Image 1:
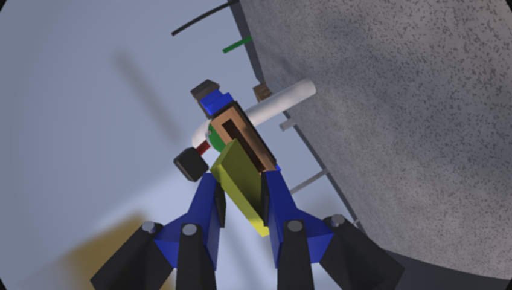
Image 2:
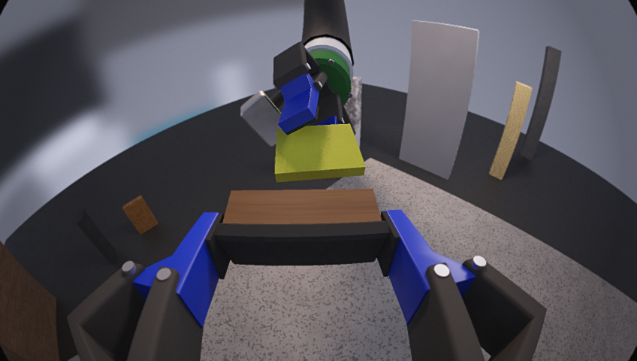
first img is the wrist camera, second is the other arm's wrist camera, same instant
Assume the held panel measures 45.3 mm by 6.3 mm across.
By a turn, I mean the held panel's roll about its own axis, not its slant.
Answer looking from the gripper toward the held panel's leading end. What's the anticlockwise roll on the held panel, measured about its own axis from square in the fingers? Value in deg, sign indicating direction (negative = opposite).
30
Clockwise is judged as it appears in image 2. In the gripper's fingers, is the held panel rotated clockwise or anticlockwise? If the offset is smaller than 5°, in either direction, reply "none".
clockwise
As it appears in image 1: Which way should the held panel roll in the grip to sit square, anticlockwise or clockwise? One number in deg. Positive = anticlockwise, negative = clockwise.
-30
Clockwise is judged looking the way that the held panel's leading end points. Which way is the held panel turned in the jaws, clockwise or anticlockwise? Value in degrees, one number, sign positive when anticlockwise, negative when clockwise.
30
